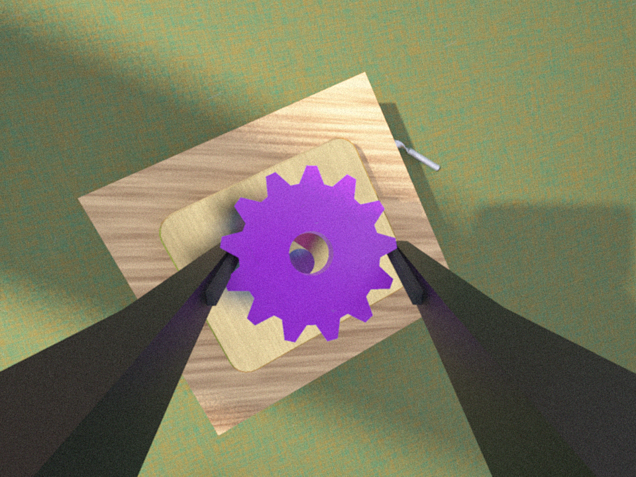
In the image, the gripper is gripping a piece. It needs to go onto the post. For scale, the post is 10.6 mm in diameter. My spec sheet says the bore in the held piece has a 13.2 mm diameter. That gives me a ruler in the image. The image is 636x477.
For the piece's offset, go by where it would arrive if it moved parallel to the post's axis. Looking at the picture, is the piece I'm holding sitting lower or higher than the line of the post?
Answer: higher
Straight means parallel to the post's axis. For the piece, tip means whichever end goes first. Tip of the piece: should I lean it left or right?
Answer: Left.
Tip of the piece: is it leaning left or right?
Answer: Right.
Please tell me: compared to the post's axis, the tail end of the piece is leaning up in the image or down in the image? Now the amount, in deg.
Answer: 6° up
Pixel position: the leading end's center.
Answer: [308, 253]
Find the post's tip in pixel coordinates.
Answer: [300, 263]
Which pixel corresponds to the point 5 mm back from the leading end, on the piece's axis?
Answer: [310, 253]
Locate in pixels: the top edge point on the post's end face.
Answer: [300, 248]
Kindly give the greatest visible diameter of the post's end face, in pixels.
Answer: 29
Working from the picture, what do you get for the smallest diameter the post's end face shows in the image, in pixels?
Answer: 28
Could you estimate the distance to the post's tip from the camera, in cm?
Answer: 11.9 cm
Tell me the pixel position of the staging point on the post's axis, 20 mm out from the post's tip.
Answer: [309, 272]
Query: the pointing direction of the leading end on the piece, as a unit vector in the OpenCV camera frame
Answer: [-0.13, 0.05, 0.99]
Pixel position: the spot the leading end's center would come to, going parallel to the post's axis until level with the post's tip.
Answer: [302, 248]
